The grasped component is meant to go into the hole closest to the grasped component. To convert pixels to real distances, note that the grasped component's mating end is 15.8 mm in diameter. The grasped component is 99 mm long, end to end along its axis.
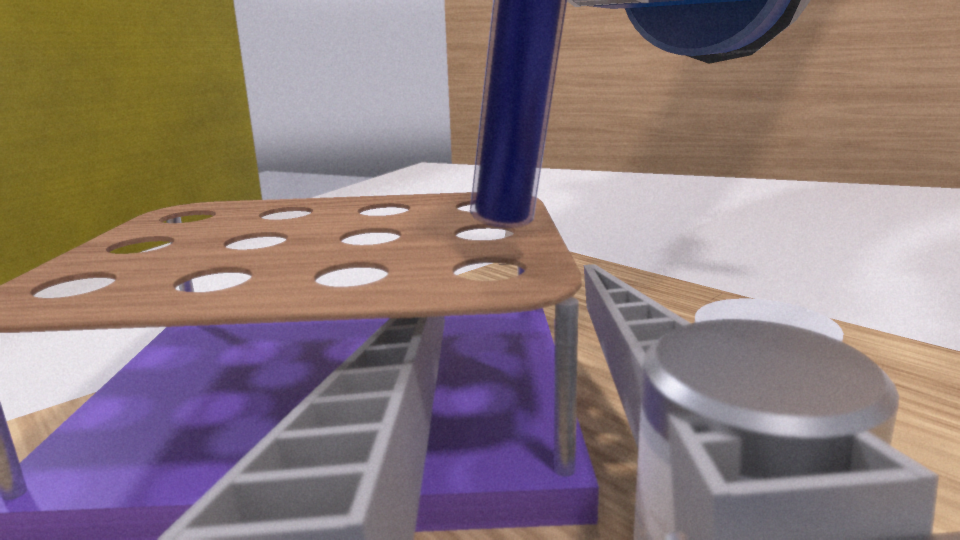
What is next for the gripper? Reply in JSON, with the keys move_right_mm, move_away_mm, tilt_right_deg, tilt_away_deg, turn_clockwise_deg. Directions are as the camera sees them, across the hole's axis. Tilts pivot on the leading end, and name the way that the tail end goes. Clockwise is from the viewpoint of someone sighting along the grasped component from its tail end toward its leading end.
{"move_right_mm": -3.2, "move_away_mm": -7.3, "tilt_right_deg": -8, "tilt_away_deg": 4, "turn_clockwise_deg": 0}
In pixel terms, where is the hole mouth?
(489, 268)
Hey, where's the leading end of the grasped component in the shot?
(501, 217)
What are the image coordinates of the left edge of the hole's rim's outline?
(452, 269)
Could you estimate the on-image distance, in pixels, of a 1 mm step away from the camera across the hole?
1.3
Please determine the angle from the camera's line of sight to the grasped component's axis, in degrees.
72°
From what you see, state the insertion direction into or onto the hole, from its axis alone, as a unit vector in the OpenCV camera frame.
[0.03, 0.95, 0.32]
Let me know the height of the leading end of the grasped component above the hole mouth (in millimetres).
10 mm
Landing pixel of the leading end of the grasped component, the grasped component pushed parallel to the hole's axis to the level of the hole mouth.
(502, 258)
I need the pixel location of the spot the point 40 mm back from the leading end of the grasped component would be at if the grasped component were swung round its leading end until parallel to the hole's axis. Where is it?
(497, 45)
